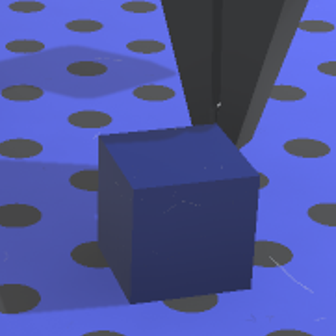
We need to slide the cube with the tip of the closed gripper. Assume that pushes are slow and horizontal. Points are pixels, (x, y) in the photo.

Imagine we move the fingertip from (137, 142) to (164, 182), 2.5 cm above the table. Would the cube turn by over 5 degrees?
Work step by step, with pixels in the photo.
In the photo, it goes mostly down.
The center of mass is at (174, 211). Projected to the push's height, it's at (175, 194).
The push's line passes through the center of mass.
Pushing down, through the center of mass, slides it with almost no turn.
Answer: No
